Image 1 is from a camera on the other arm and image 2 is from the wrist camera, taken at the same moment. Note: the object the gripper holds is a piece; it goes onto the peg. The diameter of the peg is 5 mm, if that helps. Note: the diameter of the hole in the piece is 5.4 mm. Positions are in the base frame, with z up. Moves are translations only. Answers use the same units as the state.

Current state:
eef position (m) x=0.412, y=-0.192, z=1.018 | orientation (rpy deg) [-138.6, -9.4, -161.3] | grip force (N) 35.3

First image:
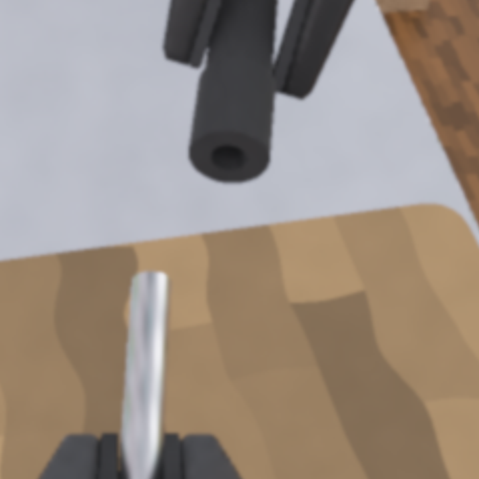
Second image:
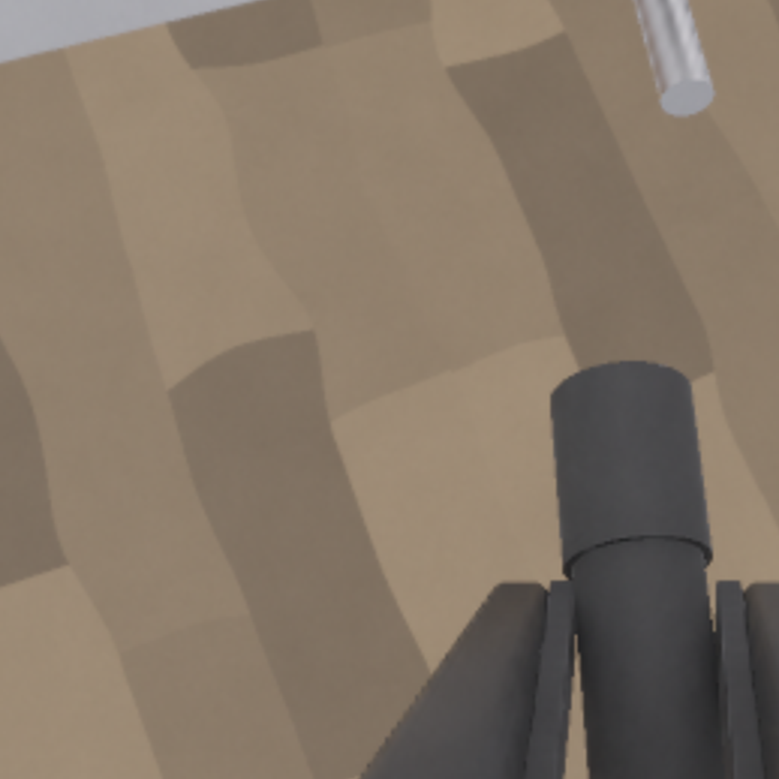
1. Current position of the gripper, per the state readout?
x=0.412, y=-0.192, z=1.018
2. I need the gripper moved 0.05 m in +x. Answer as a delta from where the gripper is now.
x=0.050, y=0.000, z=0.000
